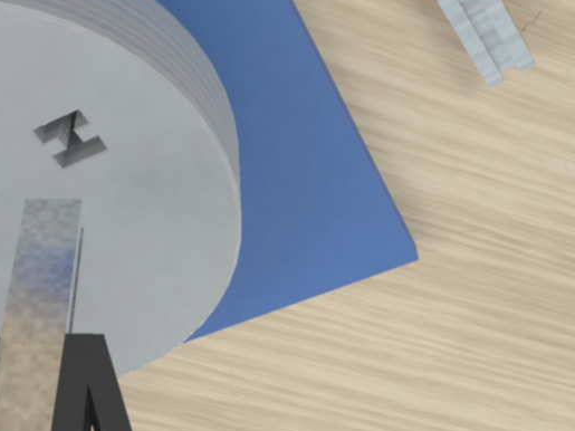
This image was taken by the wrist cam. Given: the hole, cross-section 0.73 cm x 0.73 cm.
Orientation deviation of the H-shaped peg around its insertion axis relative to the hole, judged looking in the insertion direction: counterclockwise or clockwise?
clockwise

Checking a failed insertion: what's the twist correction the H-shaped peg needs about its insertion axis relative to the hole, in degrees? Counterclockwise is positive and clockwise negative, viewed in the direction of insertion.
29°

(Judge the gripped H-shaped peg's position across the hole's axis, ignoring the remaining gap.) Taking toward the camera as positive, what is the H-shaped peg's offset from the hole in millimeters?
-4.8 mm

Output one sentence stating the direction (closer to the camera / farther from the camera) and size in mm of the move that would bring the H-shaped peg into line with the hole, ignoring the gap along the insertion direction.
Move it 4.8 mm closer to the camera.
